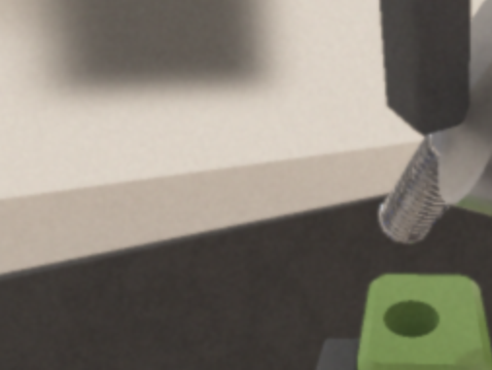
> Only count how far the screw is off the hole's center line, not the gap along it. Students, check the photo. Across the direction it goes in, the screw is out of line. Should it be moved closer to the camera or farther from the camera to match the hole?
Closer
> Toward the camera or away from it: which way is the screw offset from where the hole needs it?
Away
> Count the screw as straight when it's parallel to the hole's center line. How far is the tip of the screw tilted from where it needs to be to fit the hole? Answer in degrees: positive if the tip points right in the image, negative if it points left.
-19°
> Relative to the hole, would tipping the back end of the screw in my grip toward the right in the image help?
No
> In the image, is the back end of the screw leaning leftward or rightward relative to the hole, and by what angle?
Rightward, 19°
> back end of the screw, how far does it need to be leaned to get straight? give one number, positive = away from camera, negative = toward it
+36°
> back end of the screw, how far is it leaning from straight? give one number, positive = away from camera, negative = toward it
-36°
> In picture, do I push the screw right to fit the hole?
Yes
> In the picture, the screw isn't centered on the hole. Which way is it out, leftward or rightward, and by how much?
Leftward, 1.6 mm
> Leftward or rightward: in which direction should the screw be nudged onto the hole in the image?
Rightward
